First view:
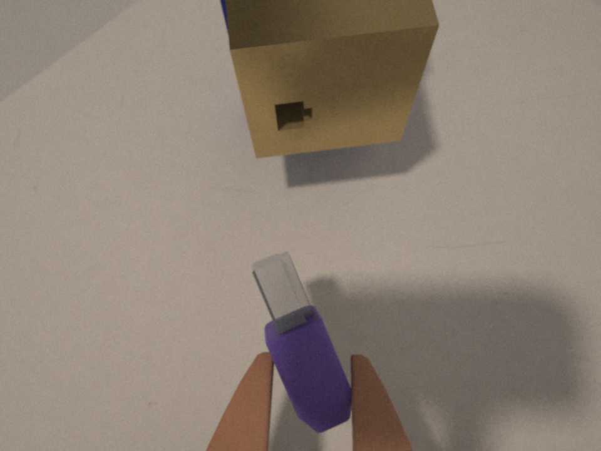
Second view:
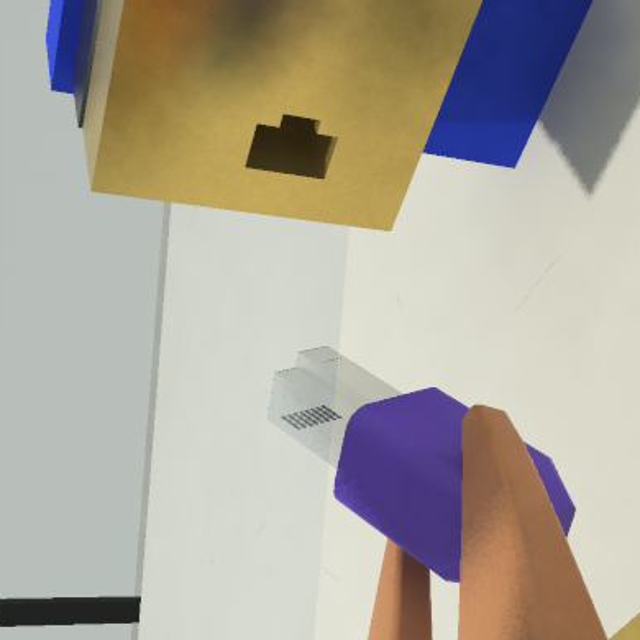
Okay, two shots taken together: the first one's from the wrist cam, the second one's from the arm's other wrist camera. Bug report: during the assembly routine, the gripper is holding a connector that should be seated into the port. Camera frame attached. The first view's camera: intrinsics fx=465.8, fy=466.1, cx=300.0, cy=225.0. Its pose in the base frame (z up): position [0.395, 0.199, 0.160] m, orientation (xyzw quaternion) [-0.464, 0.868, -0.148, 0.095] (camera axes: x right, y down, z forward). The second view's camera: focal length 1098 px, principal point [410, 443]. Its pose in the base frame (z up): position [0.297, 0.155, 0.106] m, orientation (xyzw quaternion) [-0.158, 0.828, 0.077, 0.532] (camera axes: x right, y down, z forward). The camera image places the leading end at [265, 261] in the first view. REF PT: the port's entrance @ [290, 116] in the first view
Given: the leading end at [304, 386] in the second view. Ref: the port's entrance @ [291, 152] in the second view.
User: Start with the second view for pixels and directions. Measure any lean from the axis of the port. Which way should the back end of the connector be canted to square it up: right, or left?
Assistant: It should be canted left.
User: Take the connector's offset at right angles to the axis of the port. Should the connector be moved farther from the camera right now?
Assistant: No
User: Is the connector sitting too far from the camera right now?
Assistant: Yes
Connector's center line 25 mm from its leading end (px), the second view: [445, 481]
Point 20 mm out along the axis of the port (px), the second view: [320, 235]
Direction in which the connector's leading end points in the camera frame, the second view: [-0.70, -0.47, 0.54]
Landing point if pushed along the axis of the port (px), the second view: [252, 205]
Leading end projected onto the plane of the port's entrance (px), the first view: [250, 113]
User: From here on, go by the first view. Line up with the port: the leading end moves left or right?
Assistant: Right
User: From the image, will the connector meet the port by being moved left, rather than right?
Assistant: No
